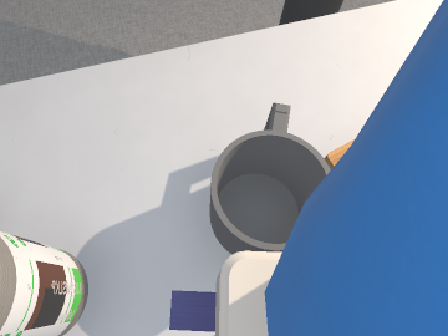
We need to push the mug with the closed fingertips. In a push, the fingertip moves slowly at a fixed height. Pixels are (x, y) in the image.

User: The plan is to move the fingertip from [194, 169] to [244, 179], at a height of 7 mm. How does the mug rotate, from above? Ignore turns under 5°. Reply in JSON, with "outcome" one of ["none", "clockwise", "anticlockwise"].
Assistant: {"outcome": "clockwise"}
